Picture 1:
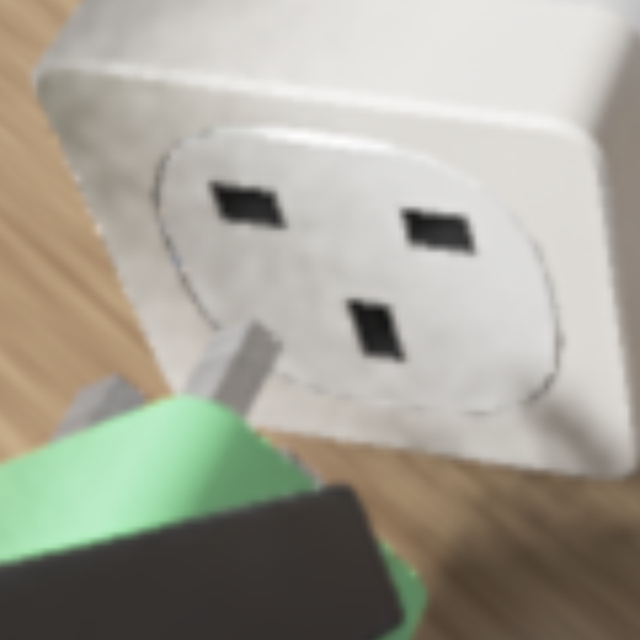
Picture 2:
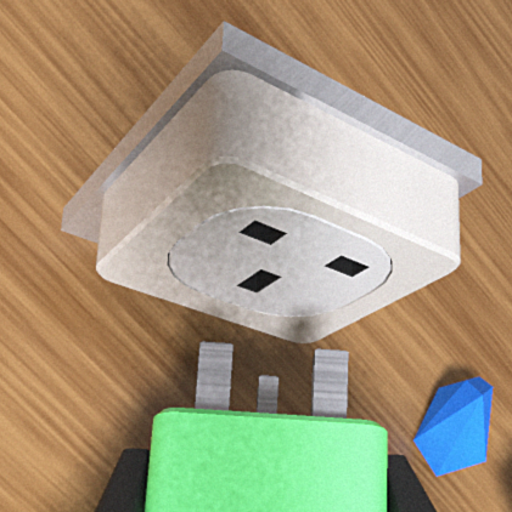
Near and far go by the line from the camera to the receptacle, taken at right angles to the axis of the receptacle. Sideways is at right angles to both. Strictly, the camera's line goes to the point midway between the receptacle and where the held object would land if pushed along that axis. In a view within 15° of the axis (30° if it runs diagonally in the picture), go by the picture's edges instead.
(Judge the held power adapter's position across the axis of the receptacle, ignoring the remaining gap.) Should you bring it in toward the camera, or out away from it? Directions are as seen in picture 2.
Out away from it
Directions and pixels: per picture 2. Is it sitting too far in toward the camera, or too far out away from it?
Too far in toward the camera
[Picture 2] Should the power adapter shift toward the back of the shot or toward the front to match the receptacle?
Toward the back
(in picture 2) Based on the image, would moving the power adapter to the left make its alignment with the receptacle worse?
Yes
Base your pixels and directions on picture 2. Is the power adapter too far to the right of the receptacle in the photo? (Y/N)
N
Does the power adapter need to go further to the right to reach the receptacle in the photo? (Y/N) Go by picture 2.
Y
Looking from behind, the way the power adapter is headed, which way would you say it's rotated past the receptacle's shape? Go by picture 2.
Counterclockwise.
